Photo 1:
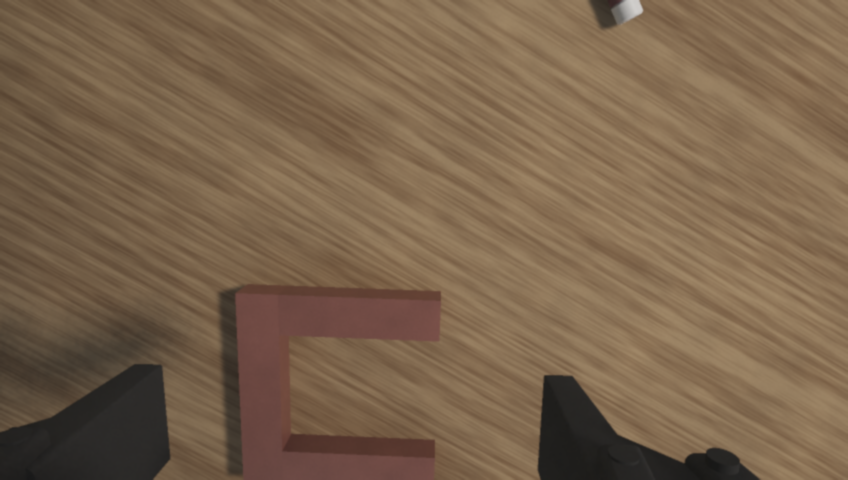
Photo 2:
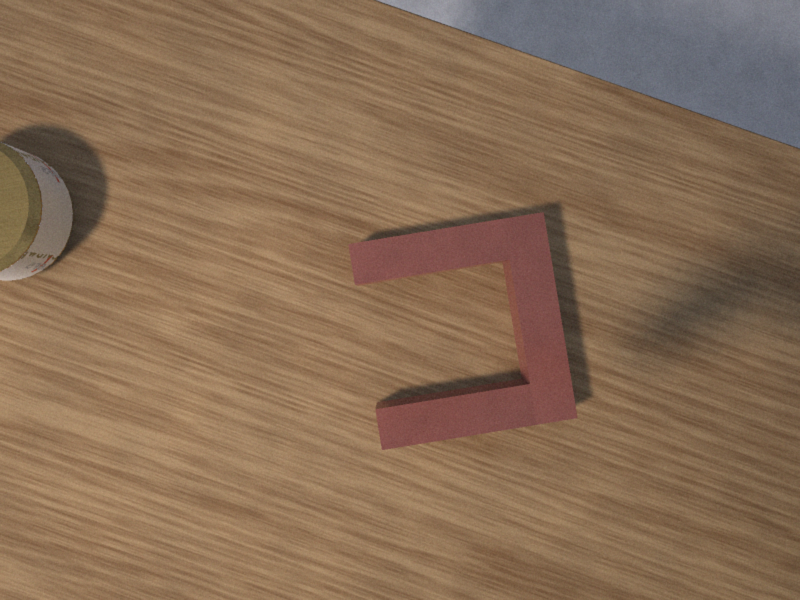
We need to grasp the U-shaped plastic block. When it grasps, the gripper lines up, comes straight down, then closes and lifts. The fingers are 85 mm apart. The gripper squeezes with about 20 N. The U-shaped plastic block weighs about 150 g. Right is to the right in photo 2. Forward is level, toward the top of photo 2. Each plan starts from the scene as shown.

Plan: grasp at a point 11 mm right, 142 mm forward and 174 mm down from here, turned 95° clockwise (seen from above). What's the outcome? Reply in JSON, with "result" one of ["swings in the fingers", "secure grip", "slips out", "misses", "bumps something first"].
{"result": "misses"}

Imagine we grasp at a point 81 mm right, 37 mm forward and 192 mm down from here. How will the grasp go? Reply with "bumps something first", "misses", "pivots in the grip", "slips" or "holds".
bumps something first

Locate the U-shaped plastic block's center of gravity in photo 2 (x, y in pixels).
(478, 327)

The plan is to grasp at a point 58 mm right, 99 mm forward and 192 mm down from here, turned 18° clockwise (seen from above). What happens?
It's held firmly, and lifts cleanly.

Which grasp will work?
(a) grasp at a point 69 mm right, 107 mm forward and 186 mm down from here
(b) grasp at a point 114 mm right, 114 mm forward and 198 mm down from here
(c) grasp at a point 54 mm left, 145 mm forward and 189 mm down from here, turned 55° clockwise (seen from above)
(a)

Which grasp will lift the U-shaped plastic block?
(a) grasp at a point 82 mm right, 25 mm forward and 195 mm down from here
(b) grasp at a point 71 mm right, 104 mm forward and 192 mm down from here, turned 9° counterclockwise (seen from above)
(b)

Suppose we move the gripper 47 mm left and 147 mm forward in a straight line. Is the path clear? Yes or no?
Yes
